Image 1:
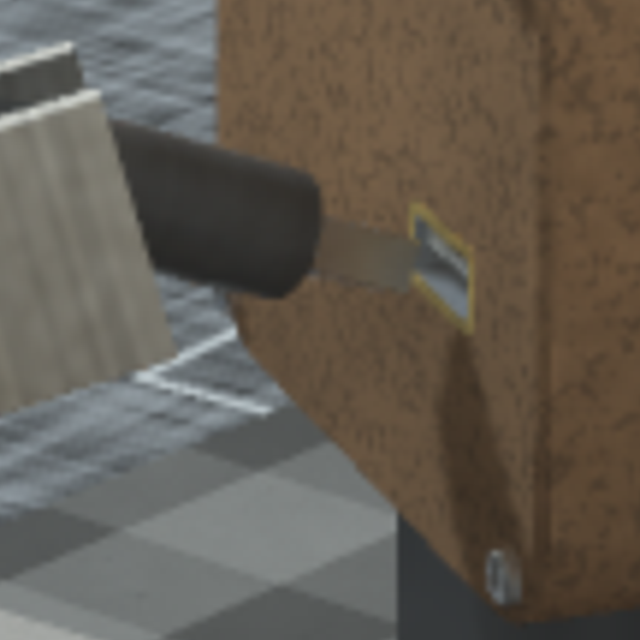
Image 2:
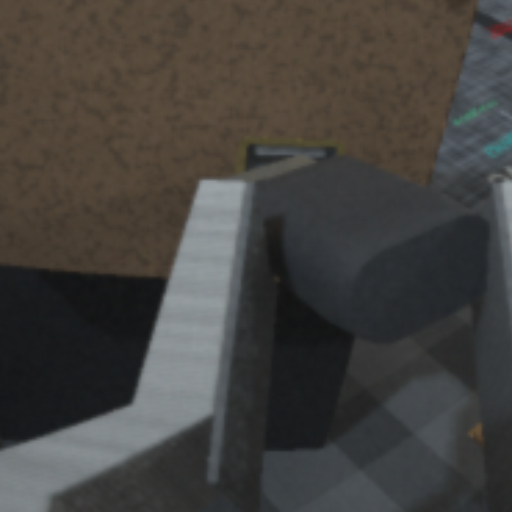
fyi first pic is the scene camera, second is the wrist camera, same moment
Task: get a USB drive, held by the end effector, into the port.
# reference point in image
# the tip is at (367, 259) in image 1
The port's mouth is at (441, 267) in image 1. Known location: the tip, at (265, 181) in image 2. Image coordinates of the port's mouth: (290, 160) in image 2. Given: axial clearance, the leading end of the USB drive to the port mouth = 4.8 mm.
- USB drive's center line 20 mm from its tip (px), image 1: (177, 208)
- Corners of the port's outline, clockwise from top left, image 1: (414, 211), (469, 262), (469, 323), (414, 271)
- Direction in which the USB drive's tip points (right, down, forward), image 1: [0.75, 0.20, 0.63]
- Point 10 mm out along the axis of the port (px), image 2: (300, 208)
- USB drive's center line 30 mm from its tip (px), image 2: (390, 257)
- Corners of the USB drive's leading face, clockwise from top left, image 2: (219, 179), (302, 153), (308, 183), (226, 211)
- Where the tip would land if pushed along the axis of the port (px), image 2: (262, 159)
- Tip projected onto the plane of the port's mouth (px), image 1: (424, 252)
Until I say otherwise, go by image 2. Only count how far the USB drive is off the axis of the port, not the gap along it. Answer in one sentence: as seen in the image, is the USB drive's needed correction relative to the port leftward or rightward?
Its needed correction is rightward.
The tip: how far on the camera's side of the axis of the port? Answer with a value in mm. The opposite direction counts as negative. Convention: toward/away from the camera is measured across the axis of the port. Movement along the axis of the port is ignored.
0.9
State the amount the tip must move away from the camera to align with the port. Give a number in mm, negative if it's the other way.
0.9
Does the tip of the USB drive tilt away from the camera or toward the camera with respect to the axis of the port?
Away
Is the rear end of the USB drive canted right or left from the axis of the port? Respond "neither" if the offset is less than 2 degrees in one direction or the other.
Right
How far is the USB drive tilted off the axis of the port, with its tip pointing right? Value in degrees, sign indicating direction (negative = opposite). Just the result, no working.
-21
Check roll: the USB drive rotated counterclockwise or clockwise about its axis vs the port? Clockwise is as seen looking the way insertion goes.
Counterclockwise
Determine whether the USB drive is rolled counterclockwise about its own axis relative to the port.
Yes
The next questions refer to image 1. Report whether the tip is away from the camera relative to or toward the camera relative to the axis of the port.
Away
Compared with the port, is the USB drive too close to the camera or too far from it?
Too far
